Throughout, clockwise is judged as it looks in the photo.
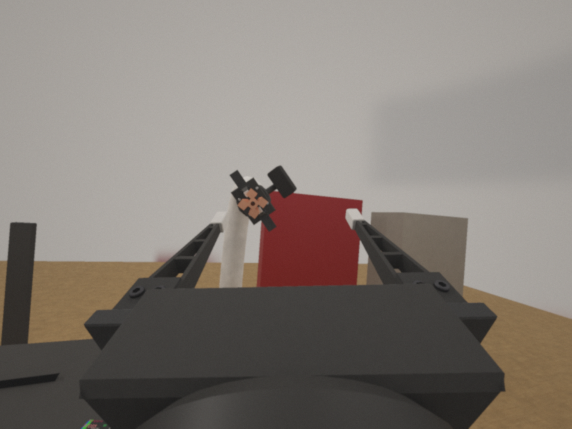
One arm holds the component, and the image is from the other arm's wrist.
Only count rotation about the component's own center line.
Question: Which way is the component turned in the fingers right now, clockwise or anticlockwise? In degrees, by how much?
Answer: anticlockwise, 17 degrees
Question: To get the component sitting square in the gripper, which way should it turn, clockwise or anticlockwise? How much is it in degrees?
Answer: clockwise, 17 degrees
